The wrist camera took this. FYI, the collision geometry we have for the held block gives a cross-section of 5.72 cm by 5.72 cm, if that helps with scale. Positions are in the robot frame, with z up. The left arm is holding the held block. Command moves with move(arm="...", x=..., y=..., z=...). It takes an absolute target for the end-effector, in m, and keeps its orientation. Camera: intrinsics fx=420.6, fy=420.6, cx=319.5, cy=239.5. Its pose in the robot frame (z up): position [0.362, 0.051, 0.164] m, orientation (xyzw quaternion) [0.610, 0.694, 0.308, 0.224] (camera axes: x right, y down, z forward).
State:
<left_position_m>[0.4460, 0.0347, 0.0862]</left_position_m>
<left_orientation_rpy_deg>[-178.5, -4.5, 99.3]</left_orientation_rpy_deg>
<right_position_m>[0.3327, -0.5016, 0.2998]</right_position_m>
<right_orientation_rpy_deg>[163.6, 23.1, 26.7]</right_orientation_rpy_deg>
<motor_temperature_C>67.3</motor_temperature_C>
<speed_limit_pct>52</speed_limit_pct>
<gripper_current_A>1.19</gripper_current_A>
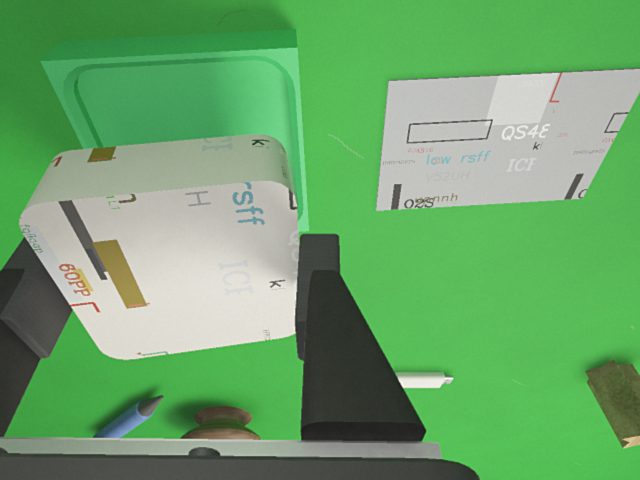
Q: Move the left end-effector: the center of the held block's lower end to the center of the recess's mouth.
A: move(arm="left", x=0.4401, y=0.0335, z=0.0602)
